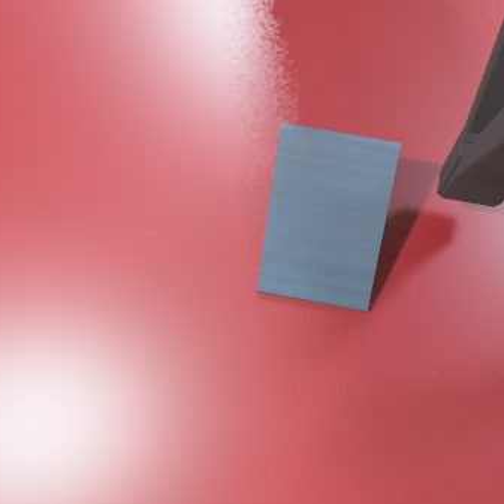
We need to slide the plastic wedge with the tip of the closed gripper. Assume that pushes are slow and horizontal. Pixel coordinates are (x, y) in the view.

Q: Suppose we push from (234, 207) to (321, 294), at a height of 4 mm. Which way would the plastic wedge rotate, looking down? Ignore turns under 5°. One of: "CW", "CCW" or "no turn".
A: CCW
